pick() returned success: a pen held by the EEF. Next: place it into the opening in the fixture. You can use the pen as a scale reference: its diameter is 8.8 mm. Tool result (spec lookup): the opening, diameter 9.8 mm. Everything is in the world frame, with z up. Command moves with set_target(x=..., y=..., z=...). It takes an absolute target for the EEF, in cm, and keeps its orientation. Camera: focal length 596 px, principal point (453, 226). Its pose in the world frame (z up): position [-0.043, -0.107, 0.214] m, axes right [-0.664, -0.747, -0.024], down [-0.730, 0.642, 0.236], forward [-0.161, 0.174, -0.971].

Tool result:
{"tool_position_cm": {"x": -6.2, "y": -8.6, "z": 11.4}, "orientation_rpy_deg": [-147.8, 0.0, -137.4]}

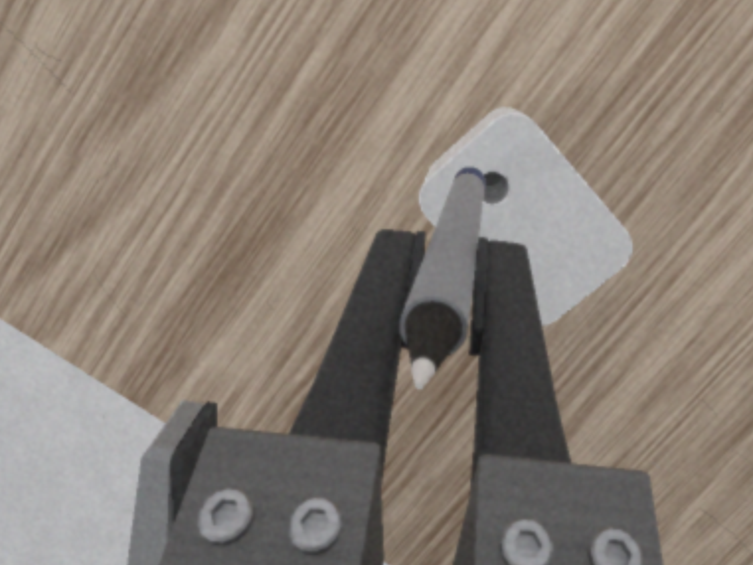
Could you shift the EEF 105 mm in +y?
set_target(x=-6.2, y=1.9, z=11.4)

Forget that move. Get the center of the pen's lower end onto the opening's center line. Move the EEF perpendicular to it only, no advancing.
set_target(x=-7.0, y=-8.9, z=11.4)
